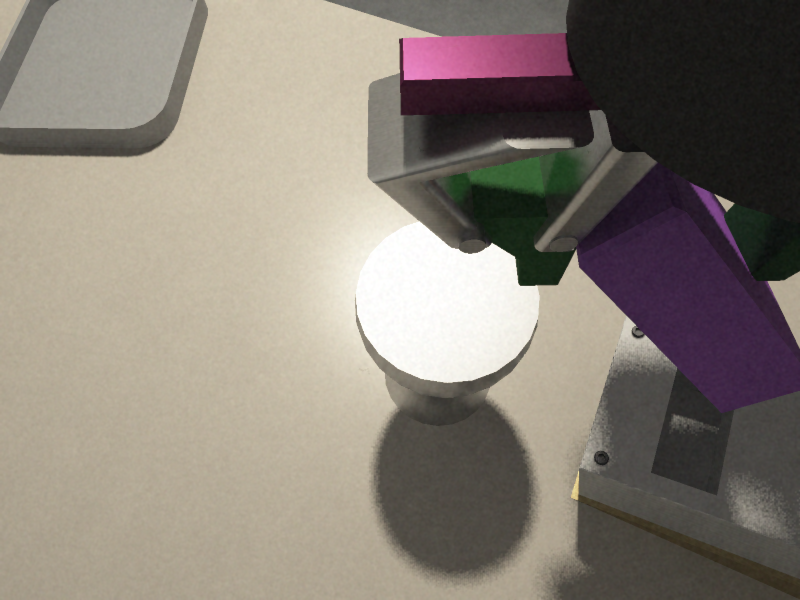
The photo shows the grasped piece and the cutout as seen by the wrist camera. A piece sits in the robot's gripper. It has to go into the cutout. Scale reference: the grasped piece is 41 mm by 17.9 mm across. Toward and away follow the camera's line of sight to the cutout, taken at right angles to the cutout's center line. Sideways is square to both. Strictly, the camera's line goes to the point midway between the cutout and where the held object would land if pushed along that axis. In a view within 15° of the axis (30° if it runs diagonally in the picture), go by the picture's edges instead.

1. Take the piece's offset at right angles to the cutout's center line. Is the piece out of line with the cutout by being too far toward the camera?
No
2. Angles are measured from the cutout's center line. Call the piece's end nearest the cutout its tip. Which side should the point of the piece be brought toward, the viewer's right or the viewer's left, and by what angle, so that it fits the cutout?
The viewer's left, 32°
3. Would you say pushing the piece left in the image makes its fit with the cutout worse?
Yes
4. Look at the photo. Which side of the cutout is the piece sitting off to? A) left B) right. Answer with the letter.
A
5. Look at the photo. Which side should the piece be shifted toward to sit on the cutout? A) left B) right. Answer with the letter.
B
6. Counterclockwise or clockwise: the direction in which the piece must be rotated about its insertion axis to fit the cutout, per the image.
clockwise
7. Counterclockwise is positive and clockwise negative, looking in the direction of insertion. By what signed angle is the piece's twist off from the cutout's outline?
+25°
